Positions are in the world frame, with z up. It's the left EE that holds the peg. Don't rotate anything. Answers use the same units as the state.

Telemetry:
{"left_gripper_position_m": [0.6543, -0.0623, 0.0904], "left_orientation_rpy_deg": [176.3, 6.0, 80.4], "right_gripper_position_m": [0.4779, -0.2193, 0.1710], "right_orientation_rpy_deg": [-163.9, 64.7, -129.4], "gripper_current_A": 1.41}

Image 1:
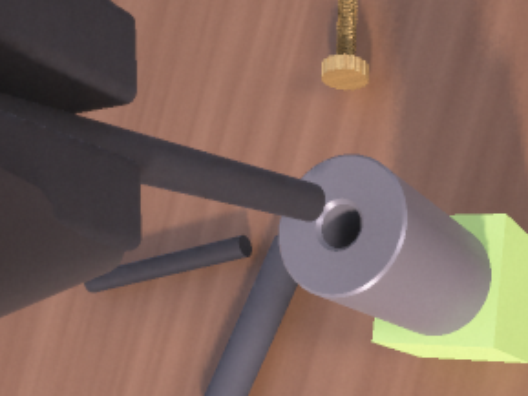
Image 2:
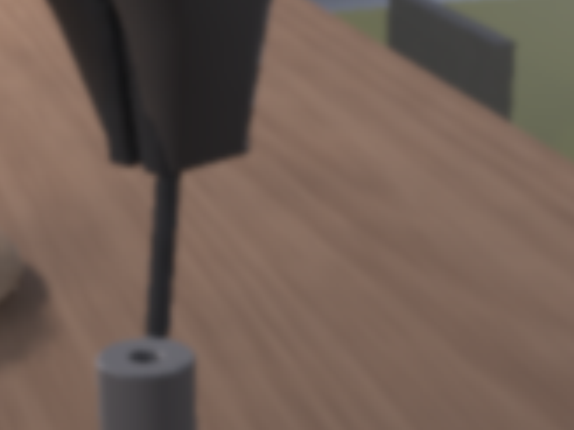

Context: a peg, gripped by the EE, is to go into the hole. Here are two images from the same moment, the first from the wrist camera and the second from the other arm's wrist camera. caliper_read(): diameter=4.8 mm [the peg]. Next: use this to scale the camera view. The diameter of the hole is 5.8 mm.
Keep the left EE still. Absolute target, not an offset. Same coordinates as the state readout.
[0.6543, -0.0623, 0.0904]
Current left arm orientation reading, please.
[176.3, 6.0, 80.4]
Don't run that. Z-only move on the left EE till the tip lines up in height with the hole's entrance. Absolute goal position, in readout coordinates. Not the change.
[0.6543, -0.0623, 0.0861]
